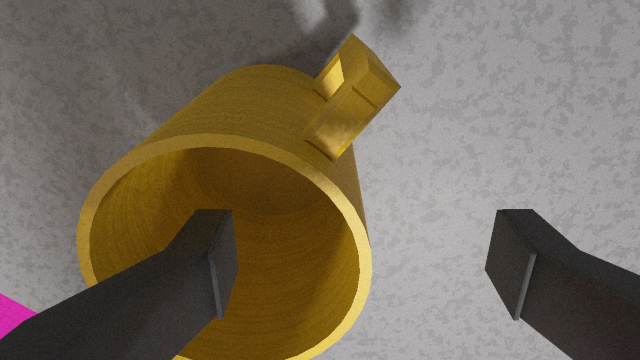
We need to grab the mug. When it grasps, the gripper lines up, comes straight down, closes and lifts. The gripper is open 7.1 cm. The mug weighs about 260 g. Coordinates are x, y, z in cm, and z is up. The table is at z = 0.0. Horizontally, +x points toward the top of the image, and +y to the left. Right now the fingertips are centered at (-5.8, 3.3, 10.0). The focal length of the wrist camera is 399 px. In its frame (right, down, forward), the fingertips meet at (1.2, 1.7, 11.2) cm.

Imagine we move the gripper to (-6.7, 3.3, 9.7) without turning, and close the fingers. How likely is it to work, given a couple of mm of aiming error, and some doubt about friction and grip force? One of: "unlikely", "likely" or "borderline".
likely

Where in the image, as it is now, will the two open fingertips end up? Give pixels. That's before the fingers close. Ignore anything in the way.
(240, 258) and (479, 259)

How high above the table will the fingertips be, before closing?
9.7 cm

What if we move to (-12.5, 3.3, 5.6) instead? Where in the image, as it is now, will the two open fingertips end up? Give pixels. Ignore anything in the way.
(267, 307) and (425, 308)

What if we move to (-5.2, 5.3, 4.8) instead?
(209, 152) and (390, 151)

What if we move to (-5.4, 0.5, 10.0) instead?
(332, 227) and (593, 227)

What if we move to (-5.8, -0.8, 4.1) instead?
(362, 159) and (534, 159)

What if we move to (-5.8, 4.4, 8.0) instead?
(215, 204) and (433, 204)

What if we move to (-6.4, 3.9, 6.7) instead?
(238, 202) and (435, 201)

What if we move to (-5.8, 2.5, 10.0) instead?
(264, 240) and (519, 240)
